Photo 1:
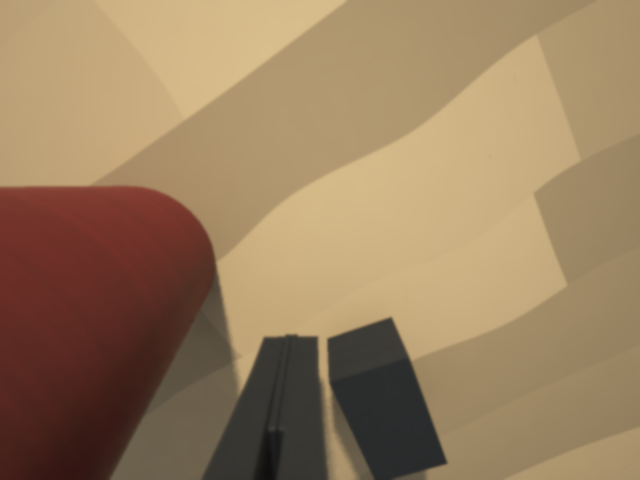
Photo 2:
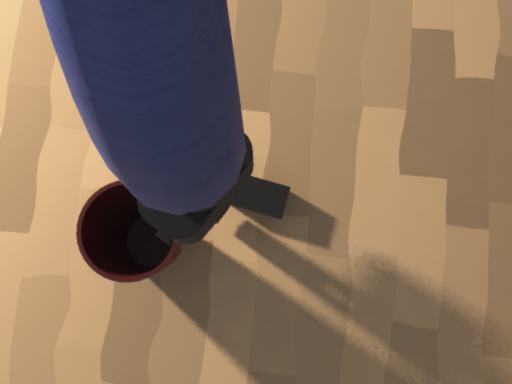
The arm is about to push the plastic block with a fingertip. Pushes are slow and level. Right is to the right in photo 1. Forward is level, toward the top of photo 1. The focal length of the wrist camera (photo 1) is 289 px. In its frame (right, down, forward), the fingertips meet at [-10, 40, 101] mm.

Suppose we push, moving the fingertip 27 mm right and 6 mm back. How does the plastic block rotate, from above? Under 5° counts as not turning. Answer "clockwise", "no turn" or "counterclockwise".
clockwise

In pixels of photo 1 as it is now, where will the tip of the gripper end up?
[369, 368]

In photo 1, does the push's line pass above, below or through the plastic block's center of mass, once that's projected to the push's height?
Above it

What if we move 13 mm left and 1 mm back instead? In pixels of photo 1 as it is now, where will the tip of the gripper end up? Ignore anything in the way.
[255, 357]
